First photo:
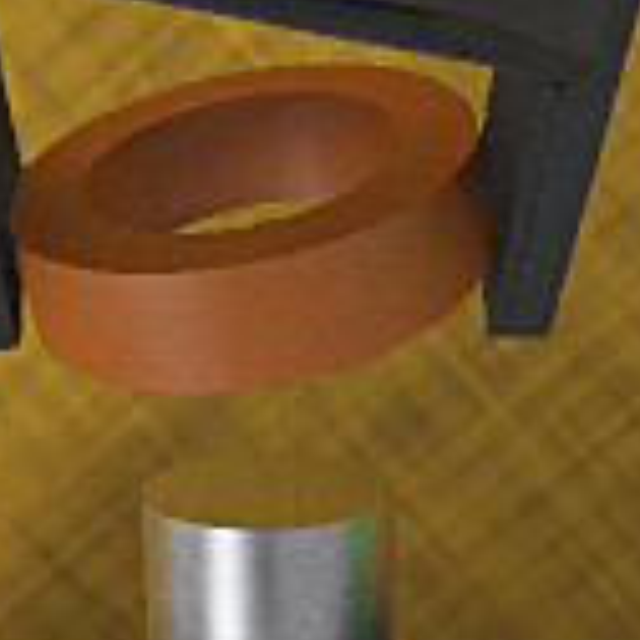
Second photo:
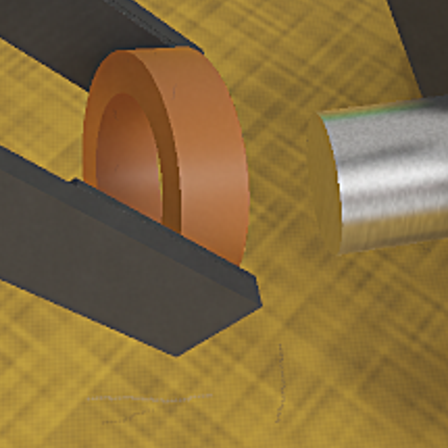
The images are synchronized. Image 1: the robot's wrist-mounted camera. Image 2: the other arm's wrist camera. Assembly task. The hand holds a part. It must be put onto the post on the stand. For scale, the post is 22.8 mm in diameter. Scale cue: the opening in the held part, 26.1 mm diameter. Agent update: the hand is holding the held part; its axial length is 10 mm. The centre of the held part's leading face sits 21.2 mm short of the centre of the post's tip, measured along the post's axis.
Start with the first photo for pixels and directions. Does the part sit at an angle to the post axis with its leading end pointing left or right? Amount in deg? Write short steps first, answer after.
Leading end at (263, 271)
10 mm back along its center line: (240, 162)
If it were straight, that would be at (260, 151)
The difference has a component of 20.5 px left
At about 12.36 px/mm, that's 20.5 / 12.36 = 1.7 mm
Its rear end leans asin(1.7 / 10) = 10° that way, so its leading end points right
Answer: Right, 10°
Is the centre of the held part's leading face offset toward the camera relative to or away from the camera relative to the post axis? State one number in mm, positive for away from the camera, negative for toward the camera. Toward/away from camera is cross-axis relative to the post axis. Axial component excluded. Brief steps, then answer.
The first photo: leading end at (263, 271), post at (268, 489)
The second photo: leading end at (191, 174), post at (323, 183)
Let g be the gap along the axis, d the offset away from the first photo's camera, and s the offset to the right in the first photo
s ≈ -0.1 mm
In the first photo it looks 18.0 mm out along the axis: 0.95 g + 0.3 d = 18.0
In the second photo it looks -4.1 mm across the axis (down is positive): 0.58 d - 0.82 s = -4.1
Solving: g = 21.2 mm, d = -7.2 mm
Answer: -7.2
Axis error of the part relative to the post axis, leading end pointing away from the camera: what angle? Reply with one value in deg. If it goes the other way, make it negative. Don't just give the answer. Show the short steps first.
If it were straight, the part would be seen about 79° from end-on
It's seen about 63° from end-on
Its rear end leans 79 - 63 = 16° toward the camera, so its leading end points away from the camera
Answer: 16
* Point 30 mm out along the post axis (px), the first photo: (261, 154)
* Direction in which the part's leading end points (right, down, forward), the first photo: [0.19, 0.83, 0.53]
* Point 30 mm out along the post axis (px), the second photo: (135, 210)
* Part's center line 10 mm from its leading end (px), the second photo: (130, 180)
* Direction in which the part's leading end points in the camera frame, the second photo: [0.88, -0.04, 0.48]
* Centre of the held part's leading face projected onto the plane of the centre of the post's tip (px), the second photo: (327, 155)
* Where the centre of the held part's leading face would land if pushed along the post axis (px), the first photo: (268, 515)
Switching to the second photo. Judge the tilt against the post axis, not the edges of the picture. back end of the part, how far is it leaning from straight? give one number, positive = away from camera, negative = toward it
-18°
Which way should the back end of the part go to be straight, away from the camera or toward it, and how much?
Away from the camera, 18 degrees.
